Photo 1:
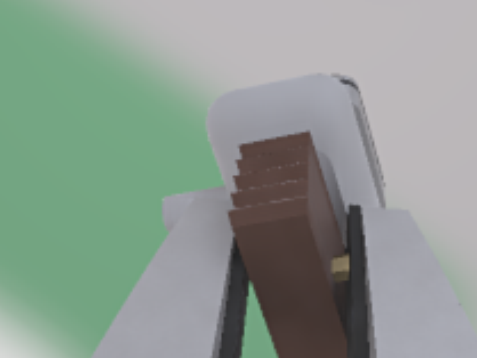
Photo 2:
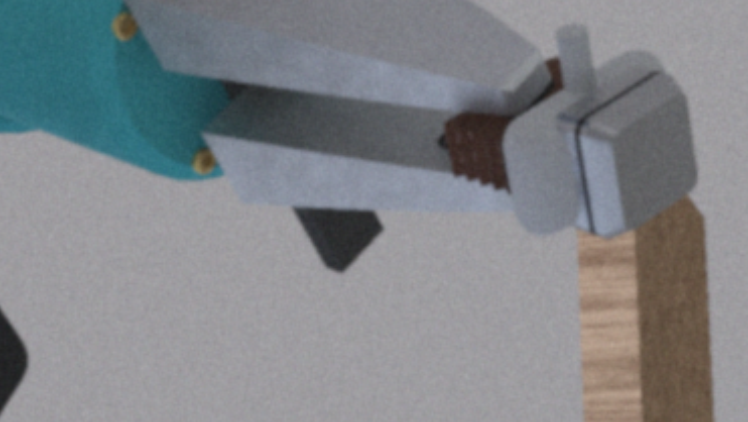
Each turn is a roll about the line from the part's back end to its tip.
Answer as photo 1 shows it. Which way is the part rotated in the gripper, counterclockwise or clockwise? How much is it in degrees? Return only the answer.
17 degrees counterclockwise
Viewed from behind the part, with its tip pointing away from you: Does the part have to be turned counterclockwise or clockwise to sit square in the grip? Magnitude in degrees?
17 degrees clockwise
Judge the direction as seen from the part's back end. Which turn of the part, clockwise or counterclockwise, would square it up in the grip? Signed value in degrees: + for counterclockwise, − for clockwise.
-17
